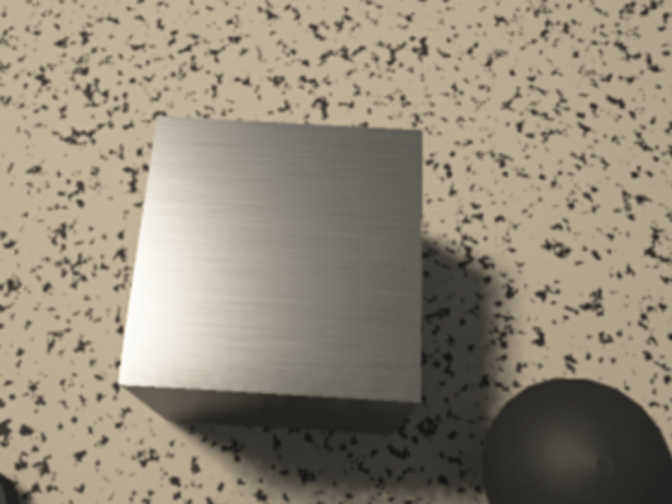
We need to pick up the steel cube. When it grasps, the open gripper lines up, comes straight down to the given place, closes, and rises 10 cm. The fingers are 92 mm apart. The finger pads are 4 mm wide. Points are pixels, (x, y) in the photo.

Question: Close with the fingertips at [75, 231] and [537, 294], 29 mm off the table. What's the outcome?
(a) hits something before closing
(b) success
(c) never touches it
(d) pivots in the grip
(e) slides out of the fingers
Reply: b
